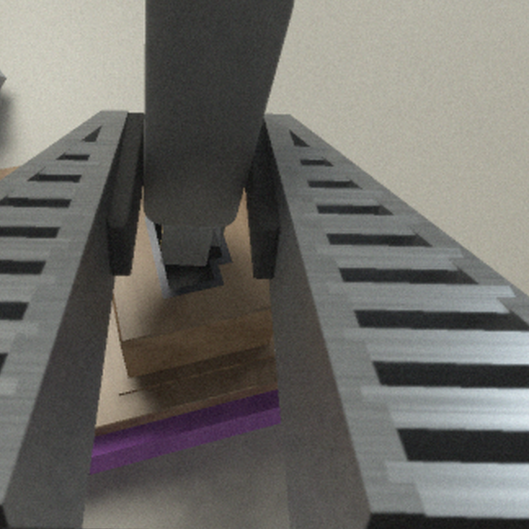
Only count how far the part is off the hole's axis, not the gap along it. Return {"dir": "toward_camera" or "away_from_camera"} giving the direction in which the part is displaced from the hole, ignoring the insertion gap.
{"dir": "away_from_camera"}
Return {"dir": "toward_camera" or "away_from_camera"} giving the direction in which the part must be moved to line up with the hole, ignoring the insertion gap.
{"dir": "toward_camera"}
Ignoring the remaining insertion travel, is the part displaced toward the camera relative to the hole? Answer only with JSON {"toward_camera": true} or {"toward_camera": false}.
{"toward_camera": false}
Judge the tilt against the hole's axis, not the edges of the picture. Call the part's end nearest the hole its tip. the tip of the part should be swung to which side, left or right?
right
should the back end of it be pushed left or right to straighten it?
left
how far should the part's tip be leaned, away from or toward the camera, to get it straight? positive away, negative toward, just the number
-2°
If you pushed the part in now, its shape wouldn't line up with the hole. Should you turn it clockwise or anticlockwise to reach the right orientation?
Turn it anticlockwise.
